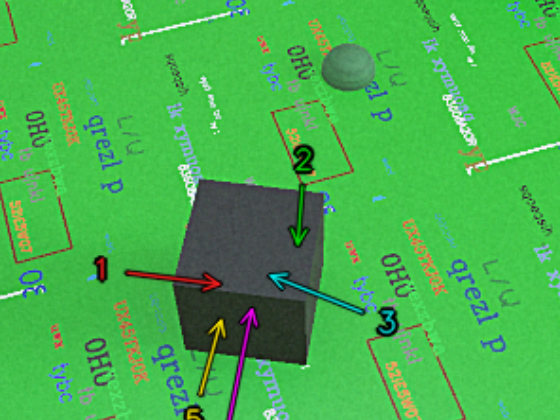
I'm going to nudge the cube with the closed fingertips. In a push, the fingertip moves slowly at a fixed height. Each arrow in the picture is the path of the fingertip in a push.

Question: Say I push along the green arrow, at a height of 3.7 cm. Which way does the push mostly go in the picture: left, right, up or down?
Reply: down

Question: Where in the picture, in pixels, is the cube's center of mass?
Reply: (253, 272)

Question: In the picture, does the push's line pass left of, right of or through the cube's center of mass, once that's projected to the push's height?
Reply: Right of it

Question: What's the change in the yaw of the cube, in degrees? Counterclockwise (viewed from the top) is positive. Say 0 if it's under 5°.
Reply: -15
